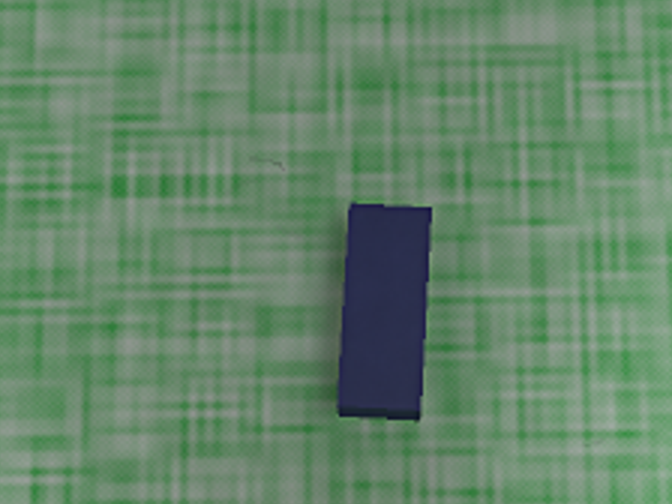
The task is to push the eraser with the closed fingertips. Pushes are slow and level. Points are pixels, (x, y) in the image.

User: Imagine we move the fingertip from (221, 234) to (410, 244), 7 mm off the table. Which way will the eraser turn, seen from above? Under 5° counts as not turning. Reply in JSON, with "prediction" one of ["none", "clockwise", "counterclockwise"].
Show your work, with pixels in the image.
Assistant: In the image, it goes mostly right.
The center of mass is at (385, 312).
The push's line passes above the center of mass.
Pushing right, above the center of mass, turns it clockwise.
Answer: {"prediction": "clockwise"}
